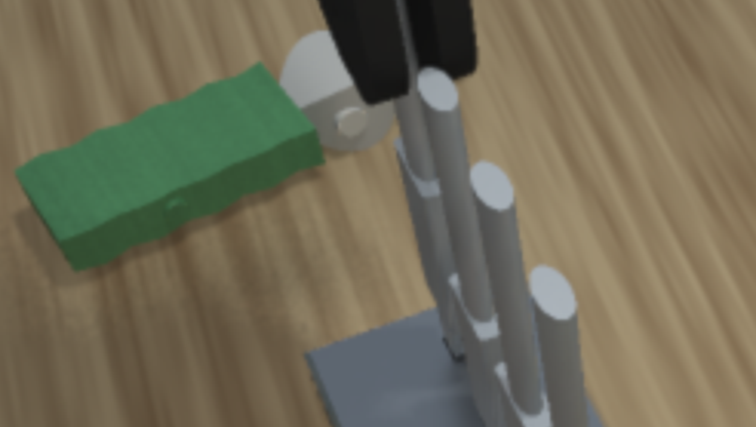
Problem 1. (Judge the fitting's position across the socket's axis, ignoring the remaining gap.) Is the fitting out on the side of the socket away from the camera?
No
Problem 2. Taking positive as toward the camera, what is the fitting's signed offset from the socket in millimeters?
+1 mm
